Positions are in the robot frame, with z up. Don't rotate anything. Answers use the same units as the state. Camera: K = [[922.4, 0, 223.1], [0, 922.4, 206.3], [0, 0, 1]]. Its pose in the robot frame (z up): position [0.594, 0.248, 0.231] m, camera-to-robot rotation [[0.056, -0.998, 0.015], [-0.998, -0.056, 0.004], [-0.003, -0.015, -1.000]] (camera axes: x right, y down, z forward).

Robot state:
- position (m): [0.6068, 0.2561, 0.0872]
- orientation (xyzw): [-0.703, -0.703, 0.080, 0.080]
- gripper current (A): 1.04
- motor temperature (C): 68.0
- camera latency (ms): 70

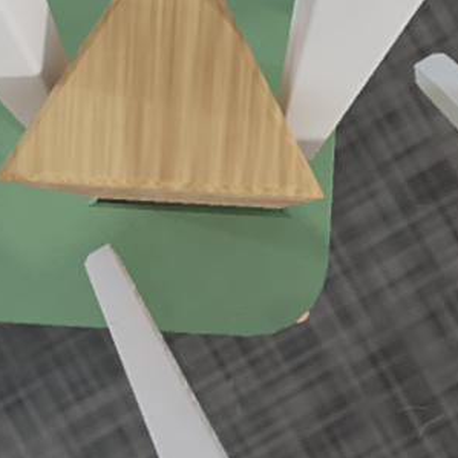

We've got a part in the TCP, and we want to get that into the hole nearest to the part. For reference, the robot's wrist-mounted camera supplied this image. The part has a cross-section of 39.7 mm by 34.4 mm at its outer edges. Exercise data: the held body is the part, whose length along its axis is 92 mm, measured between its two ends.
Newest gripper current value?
1.04 A
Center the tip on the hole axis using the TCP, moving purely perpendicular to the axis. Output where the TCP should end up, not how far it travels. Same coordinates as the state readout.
[0.6064, 0.2561, 0.0872]
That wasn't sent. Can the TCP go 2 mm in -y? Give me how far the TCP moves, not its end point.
[0.0000, -0.0020, 0.0000]
